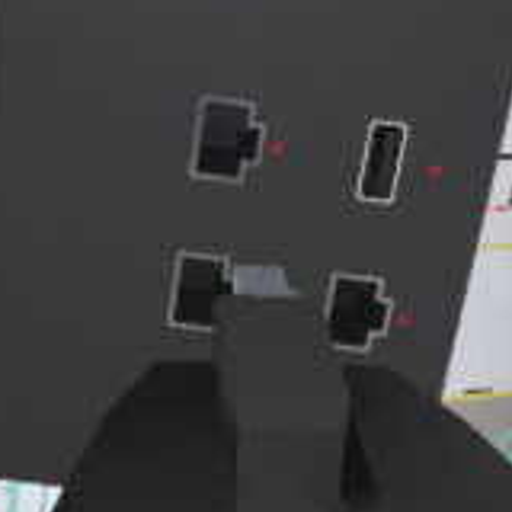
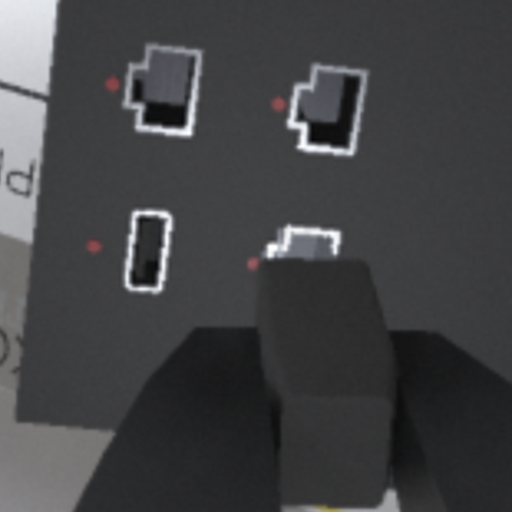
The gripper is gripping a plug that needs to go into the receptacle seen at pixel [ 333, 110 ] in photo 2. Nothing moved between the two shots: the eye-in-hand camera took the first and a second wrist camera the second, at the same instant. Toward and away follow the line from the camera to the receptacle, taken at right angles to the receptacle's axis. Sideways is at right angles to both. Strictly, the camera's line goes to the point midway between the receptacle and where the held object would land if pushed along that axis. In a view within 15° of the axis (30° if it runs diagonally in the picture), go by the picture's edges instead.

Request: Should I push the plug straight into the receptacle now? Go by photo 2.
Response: No. Tilt the plug's tail end 2 degrees right, pivoting on its tip. Twist it 6 degrees clockwise, as seen from its tail end. Move the plug 12 mm right and 9 mm towards the camera. Then slide it straight in.
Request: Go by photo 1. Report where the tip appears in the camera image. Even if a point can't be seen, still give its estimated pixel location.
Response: (256, 304)
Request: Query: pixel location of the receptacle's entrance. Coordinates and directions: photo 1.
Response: (198, 291)
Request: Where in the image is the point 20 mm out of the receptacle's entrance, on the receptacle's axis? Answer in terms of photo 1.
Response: (197, 347)
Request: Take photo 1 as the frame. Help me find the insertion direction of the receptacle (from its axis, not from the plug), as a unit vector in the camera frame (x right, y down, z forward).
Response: [0.03, -0.34, 0.94]
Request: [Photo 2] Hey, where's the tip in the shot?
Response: (301, 268)
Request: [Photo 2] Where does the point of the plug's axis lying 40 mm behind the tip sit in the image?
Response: (328, 421)
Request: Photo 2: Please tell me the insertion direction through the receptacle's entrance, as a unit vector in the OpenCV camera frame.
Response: [-0.04, -0.30, 0.95]
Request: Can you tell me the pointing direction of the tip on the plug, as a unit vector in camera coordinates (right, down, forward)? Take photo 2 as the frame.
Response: [0.00, -0.32, 0.95]
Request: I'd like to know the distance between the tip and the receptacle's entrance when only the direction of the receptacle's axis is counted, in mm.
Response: 32 mm
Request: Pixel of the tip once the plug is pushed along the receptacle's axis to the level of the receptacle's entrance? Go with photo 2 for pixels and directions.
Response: (279, 189)
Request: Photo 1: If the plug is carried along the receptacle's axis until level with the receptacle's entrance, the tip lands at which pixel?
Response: (249, 220)
